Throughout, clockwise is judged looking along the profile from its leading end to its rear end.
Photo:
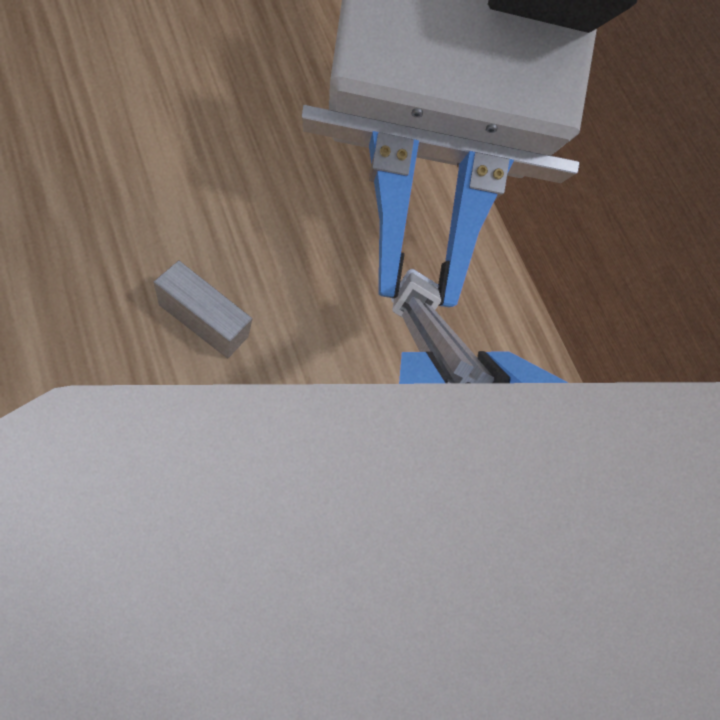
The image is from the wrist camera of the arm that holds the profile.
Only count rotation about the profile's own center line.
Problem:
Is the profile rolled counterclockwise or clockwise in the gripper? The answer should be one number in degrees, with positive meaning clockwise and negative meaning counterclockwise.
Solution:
-28
